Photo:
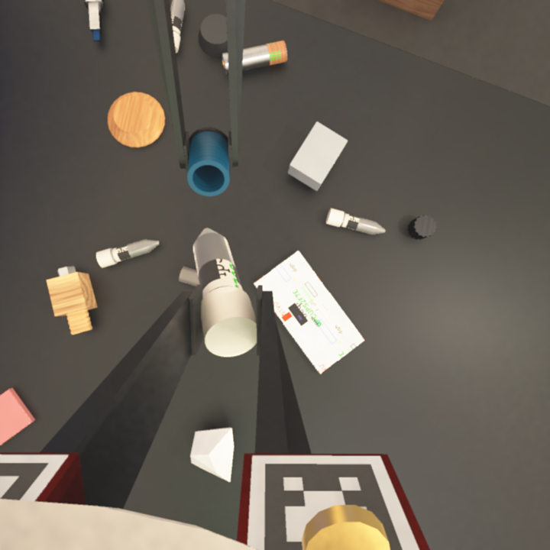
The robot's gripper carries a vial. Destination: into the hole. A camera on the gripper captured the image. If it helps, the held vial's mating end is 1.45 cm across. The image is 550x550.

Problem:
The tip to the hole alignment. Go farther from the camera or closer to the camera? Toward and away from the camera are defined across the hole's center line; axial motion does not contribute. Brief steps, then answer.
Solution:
Tip at (207, 231), hole at (208, 179)
Gap along the axis ≈ 44.1 mm
Pushed straight in, it lands at (208, 175)
Its miss has a component of 4.0 px closer to the camera
Scale that way ≈ 1.68 px/mm
Offset = 4.0 / 1.68 = 2.4 mm
So: Farther

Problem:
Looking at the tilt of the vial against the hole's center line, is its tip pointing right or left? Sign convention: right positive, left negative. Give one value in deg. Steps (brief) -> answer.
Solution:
Tip at (207, 231)
50 mm back along its center line: (225, 306)
If it were straight, that would be at (204, 325)
The difference has a component of 20.2 px right
At about 2.91 px/mm, that's 20.2 / 2.91 = 6.9 mm
Its back end leans asin(6.9 / 50) = 8° that way, so its tip points left
So: -8

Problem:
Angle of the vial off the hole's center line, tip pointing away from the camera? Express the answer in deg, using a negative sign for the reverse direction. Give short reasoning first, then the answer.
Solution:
If it were straight, the vial would be seen about 41° from end-on
It's seen about 31° from end-on
Its back end leans 41 - 31 = 10° closer to the camera, so its tip points farther from the camera
So: 10

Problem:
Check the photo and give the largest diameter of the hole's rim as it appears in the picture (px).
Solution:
32 px

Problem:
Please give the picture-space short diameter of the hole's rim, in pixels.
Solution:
27 px

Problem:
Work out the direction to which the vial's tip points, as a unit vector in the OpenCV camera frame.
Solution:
[-0.24, -0.60, 0.76]

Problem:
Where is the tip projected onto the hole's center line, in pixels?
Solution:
(206, 235)
